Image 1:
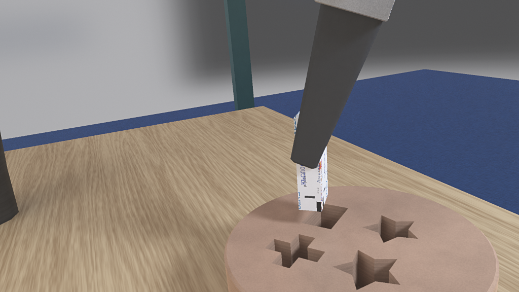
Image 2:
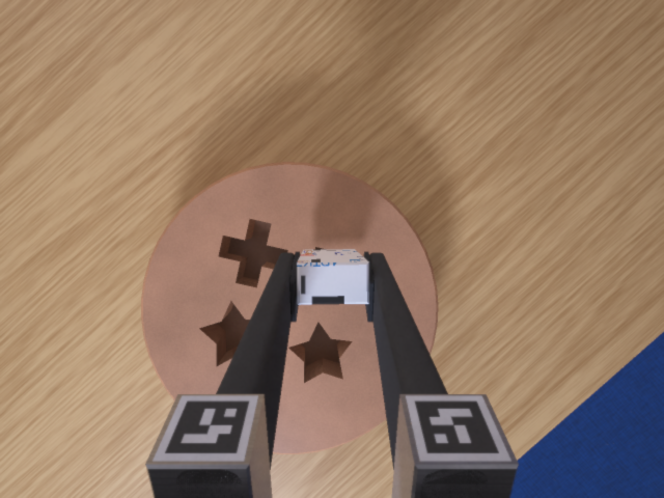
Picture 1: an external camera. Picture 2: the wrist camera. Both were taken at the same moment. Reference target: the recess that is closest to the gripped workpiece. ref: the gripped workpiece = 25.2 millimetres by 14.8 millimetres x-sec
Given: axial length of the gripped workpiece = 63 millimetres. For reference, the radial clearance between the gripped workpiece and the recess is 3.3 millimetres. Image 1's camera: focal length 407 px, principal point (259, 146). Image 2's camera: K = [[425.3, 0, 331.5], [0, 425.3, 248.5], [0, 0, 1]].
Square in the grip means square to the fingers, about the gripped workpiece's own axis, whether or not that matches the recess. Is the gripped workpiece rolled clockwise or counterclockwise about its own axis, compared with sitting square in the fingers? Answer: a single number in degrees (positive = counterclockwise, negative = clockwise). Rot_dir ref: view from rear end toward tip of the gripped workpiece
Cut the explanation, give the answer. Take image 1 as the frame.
0

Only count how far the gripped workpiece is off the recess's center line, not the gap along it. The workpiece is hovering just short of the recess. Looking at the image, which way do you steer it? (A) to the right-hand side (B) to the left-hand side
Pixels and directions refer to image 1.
A

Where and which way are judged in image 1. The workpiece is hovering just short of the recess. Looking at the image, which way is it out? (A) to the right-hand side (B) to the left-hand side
B

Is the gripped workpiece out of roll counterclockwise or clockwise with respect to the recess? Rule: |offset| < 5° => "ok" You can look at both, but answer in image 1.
counterclockwise

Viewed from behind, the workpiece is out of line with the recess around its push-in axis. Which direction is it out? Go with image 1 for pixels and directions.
Counterclockwise

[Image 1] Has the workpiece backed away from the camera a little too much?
No

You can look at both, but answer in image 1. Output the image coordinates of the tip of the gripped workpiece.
(313, 202)

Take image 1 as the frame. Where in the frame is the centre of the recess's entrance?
(325, 215)

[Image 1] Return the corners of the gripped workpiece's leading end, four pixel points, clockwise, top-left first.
(307, 194), (326, 195), (320, 211), (300, 210)

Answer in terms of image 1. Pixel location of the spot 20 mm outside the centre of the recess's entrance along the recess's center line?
(324, 188)

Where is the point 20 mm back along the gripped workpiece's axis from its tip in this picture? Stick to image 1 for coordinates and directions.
(312, 175)

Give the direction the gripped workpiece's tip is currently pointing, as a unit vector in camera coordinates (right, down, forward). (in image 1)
[0.08, 0.94, 0.33]

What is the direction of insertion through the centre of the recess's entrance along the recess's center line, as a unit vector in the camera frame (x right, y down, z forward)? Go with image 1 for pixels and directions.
[0.08, 0.95, 0.31]

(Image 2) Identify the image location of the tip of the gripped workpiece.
(329, 264)

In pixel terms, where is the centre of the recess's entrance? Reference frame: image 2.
(340, 273)

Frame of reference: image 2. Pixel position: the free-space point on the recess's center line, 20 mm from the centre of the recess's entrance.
(343, 278)

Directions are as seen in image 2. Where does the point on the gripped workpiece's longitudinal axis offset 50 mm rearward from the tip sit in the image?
(332, 278)

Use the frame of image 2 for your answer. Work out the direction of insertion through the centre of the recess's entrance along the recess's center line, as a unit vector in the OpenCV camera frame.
[-0.04, -0.07, 1.00]

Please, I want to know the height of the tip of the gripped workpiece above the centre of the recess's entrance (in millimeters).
12.3 mm

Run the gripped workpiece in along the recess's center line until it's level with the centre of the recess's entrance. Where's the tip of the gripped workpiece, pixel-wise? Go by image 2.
(328, 261)

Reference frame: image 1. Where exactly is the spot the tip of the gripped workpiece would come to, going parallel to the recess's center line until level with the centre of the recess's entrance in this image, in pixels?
(314, 219)
